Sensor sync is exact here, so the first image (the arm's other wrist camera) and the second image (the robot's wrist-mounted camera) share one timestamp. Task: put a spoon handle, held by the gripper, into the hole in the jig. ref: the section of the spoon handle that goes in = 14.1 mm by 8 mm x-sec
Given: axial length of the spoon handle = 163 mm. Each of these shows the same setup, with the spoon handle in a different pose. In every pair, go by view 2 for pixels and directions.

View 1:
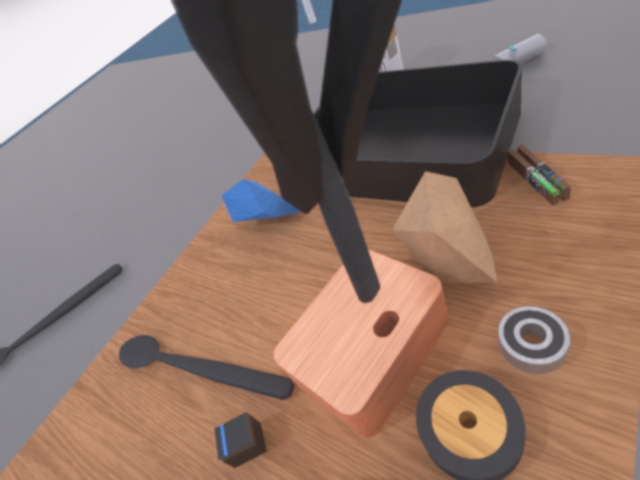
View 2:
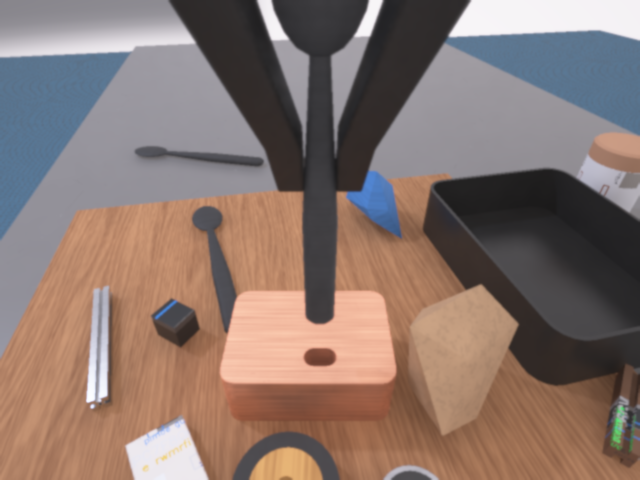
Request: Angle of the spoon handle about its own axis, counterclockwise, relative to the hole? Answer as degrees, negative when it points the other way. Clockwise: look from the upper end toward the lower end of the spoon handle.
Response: 0
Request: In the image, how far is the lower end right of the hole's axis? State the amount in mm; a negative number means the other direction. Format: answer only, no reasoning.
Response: -0.2
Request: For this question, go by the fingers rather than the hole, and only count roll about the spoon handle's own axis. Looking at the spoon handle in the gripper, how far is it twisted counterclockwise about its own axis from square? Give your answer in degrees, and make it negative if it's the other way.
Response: 0
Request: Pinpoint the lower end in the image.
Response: [319, 320]
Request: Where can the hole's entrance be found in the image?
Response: [320, 357]

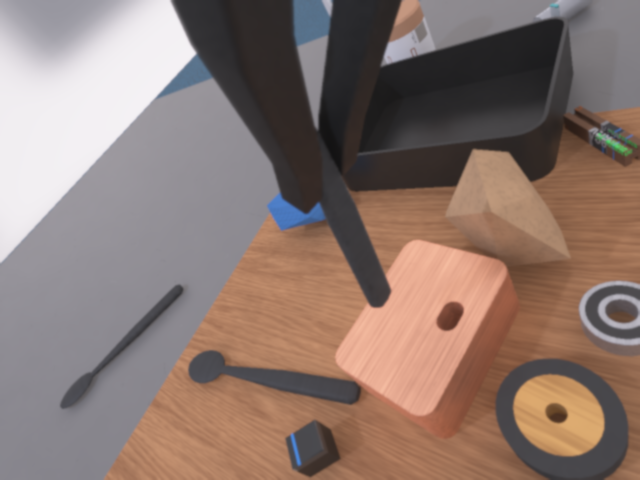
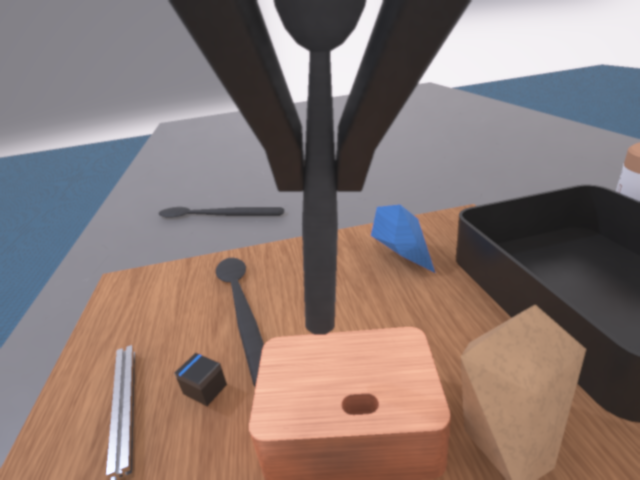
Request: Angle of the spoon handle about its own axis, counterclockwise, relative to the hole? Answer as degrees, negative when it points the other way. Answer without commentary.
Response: 0
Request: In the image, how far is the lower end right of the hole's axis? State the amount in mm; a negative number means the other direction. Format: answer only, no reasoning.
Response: -14.8
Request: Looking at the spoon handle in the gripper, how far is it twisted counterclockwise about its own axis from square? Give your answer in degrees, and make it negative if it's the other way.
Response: 0
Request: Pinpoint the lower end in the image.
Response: [319, 331]
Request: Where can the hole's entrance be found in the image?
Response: [360, 404]

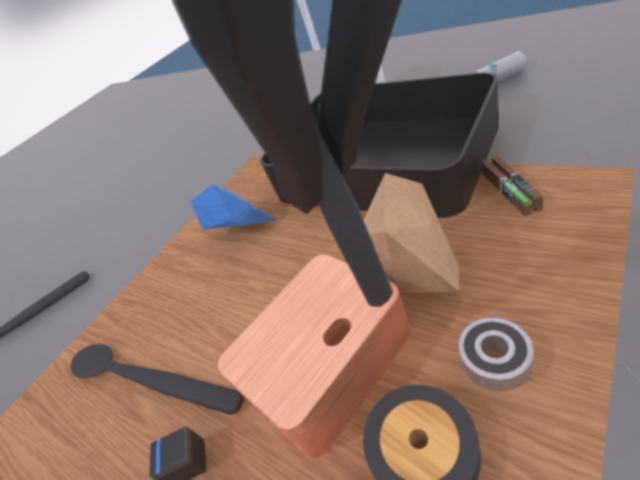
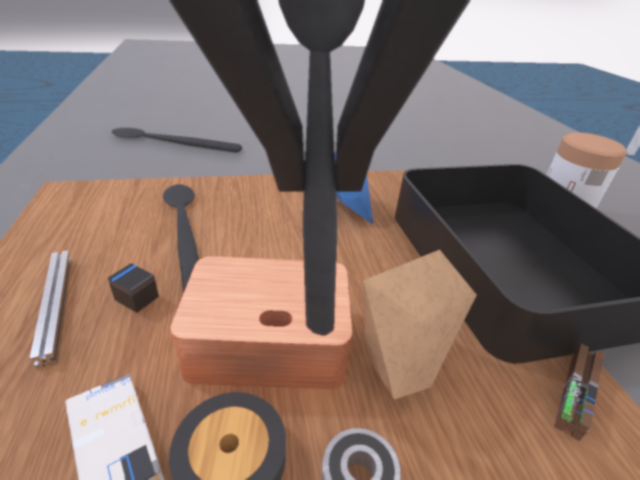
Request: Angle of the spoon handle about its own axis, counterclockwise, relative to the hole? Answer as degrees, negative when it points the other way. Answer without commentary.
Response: -21
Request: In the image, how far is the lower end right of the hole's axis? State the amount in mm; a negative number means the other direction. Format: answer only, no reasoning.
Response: 22.2
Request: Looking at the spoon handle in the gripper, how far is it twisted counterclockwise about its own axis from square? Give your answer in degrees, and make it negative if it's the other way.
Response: -21
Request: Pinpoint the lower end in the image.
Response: [319, 331]
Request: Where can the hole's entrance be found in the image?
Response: [275, 318]
